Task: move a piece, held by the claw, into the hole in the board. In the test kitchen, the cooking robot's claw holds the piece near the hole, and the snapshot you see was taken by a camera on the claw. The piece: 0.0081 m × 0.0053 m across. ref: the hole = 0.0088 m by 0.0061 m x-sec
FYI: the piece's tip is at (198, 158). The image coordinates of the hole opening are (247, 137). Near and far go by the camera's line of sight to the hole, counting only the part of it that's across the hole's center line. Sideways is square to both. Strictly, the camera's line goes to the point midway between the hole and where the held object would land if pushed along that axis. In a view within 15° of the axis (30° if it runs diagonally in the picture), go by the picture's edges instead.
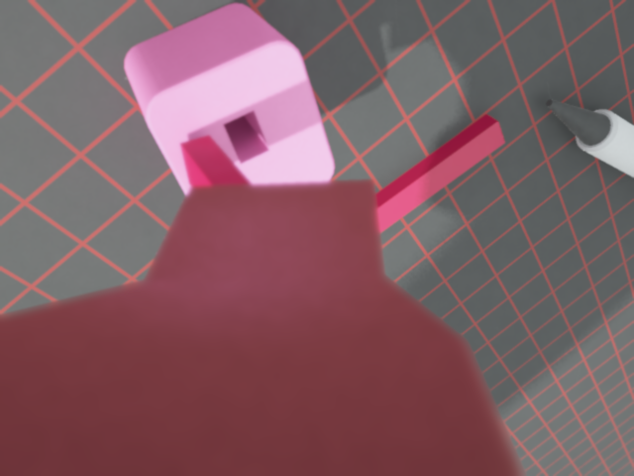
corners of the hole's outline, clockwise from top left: (222, 124), (253, 109), (269, 150), (240, 164)
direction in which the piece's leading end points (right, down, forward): [-0.48, -0.52, 0.71]
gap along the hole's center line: 1.4 mm
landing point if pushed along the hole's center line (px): (196, 155)
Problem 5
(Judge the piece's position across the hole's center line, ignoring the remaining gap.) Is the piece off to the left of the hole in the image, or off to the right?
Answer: It's off to the left.
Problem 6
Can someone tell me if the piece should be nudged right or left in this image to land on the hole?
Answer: It should be nudged right.
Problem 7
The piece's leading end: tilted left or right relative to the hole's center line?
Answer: left
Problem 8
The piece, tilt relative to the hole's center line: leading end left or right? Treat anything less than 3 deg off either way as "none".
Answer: left
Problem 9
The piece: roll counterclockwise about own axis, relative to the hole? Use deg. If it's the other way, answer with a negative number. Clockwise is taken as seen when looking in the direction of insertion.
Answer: -13
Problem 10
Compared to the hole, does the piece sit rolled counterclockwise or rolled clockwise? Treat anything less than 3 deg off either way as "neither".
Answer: clockwise
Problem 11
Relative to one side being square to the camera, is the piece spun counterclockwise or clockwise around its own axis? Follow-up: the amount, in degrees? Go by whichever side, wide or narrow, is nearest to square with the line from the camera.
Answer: clockwise, 23 deg
